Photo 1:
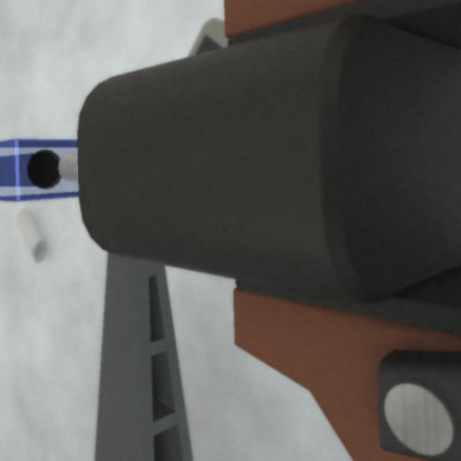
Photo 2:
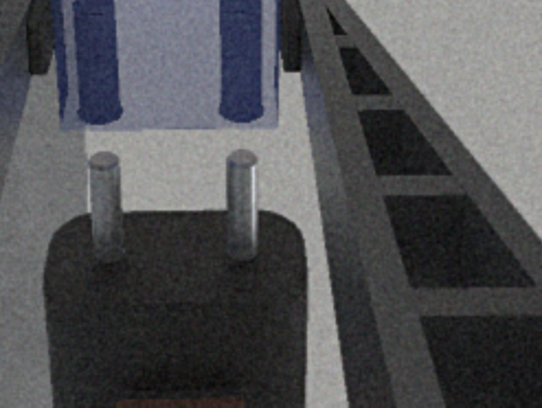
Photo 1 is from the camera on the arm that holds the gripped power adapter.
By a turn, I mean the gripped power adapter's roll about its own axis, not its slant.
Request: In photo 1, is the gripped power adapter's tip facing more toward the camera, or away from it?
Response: Away
